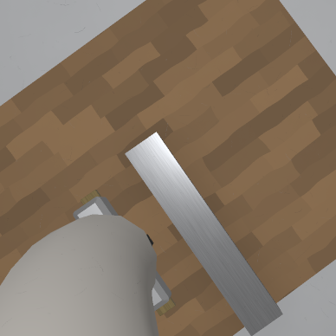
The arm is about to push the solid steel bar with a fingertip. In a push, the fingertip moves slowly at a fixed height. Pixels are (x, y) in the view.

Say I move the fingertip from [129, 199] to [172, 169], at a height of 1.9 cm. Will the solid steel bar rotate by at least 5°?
Yes.
